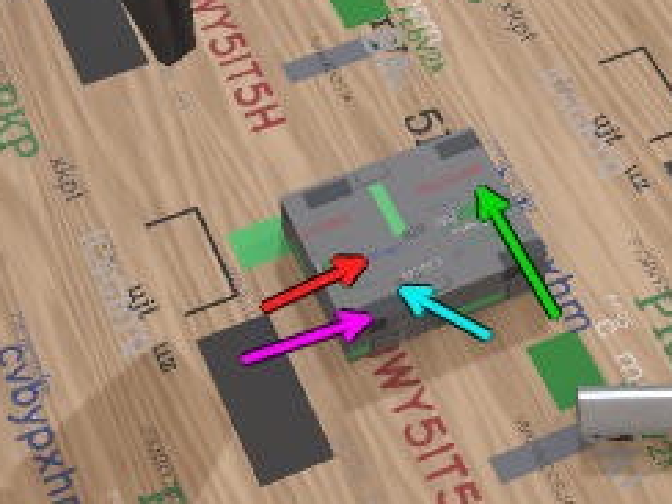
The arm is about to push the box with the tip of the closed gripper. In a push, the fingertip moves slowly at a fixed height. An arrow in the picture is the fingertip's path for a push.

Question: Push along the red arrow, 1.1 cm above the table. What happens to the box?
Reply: It slides along with almost no turn.
